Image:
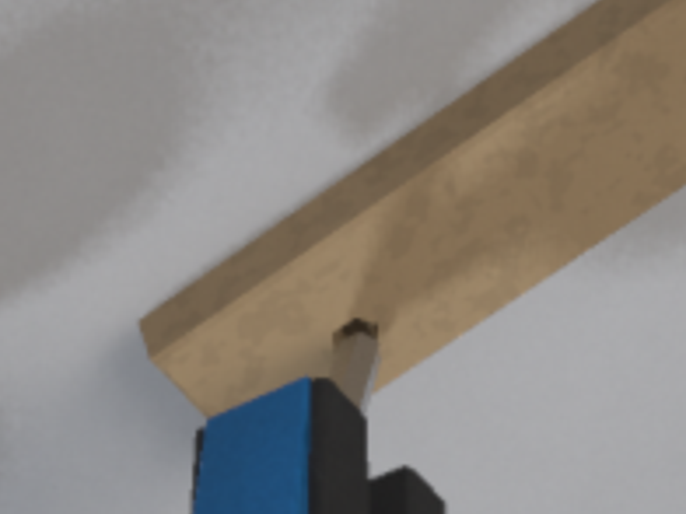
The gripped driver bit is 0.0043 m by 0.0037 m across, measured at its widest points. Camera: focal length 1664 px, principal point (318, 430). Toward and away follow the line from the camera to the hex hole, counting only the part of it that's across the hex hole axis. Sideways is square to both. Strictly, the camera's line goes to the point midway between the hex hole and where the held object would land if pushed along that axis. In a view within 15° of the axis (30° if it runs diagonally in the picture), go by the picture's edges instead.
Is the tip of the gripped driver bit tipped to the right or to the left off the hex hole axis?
right
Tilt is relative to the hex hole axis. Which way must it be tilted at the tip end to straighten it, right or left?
left
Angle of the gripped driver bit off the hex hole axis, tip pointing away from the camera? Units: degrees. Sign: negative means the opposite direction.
15
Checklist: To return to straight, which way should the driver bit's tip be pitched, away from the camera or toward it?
The tip should be pitched 15° toward the camera.
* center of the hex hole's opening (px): (355, 339)
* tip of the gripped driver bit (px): (361, 350)
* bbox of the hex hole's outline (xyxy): [333, 318, 377, 359]
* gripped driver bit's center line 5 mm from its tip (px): (352, 378)
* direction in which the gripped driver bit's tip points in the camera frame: [0.18, -0.55, 0.82]
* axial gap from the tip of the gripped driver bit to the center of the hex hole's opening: 1.8 mm
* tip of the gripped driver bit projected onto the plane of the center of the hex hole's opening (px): (355, 339)
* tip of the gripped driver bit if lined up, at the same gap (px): (360, 350)
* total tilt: 26°
